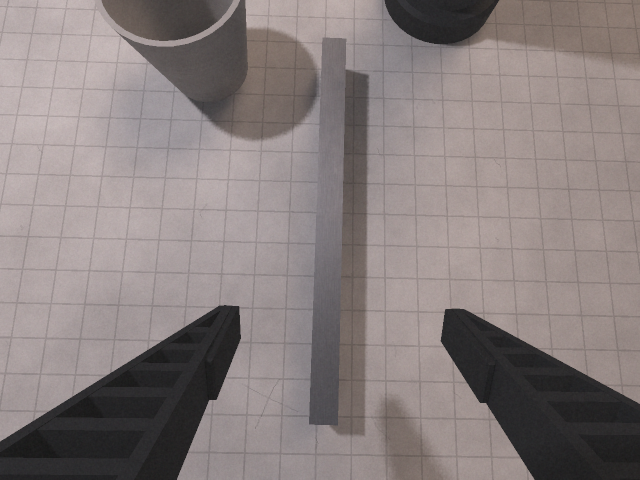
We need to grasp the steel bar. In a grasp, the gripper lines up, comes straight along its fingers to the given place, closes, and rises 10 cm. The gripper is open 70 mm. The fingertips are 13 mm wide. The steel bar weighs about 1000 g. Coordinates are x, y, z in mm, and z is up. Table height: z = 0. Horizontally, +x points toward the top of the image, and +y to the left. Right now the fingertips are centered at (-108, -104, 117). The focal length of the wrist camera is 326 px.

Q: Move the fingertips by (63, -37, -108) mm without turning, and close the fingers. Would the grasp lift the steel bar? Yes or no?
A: No

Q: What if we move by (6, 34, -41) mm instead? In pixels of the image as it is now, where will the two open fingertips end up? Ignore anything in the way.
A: (187, 300) and (336, 302)

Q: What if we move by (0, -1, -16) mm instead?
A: (253, 318) and (429, 320)
